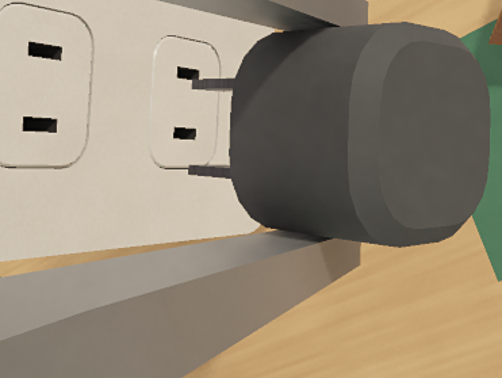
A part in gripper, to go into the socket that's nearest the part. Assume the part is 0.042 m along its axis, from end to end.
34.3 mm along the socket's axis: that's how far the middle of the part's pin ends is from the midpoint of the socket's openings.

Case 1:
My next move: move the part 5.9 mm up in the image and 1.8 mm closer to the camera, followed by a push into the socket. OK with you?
No. Tilt the part's tail end 11° farther from the camera, pivoting on its leading end. Then make that move, and slide it straight in.
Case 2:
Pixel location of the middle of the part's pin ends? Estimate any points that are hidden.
(204, 127)
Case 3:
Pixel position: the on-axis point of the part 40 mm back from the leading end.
(424, 134)
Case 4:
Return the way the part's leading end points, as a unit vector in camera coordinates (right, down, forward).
[-0.74, 0.00, 0.67]
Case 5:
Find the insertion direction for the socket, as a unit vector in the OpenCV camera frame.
[-0.86, -0.01, 0.52]
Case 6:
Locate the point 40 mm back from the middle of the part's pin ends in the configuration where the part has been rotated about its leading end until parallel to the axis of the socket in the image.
(453, 135)
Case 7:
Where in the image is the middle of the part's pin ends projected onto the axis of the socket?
(197, 88)
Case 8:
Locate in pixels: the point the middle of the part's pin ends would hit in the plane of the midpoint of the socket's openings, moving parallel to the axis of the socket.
(50, 122)
